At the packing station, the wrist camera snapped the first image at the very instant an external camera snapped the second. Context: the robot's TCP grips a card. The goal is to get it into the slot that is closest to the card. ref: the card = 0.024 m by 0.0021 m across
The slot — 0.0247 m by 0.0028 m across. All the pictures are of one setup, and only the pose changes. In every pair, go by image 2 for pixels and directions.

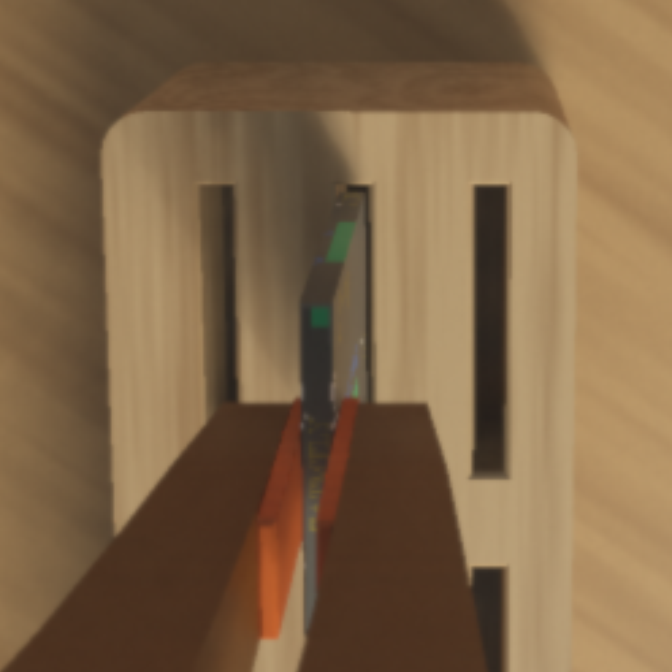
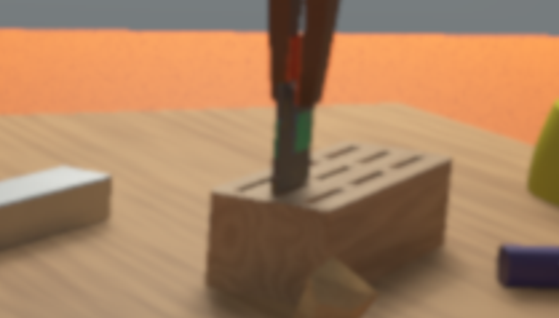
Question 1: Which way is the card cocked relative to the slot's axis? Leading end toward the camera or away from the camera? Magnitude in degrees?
0°
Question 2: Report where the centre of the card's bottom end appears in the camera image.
(289, 187)
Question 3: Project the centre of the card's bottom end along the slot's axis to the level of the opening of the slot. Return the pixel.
(289, 189)
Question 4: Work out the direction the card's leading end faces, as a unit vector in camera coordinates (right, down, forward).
[-0.05, 0.97, 0.24]
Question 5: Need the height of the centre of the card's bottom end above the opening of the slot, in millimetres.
0.8 mm

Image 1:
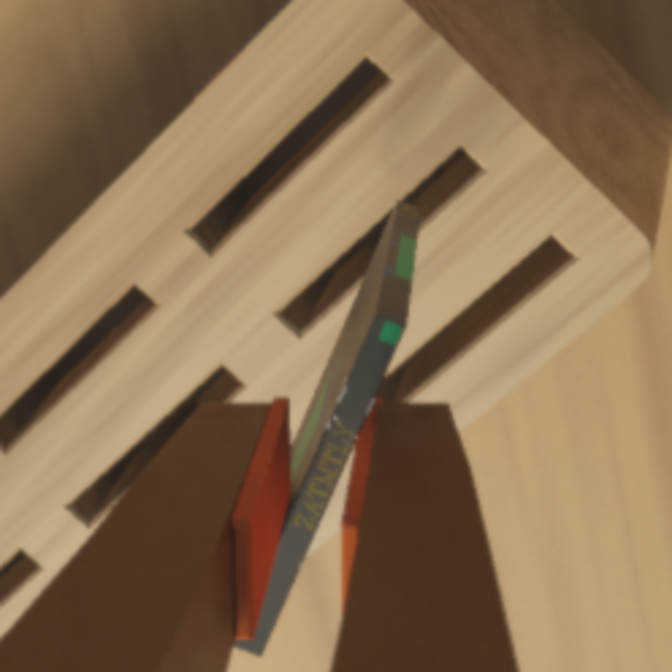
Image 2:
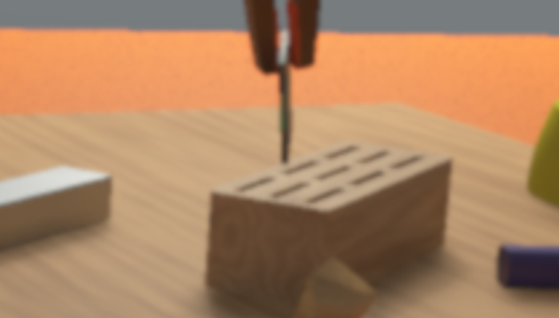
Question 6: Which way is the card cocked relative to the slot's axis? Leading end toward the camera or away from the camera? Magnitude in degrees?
Away, 15°
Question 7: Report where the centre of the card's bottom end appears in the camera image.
(287, 146)
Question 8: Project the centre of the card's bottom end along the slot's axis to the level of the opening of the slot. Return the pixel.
(283, 188)
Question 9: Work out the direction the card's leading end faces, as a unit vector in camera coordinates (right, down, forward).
[0.08, 0.88, 0.46]
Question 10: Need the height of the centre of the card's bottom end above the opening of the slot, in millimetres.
12.7 mm
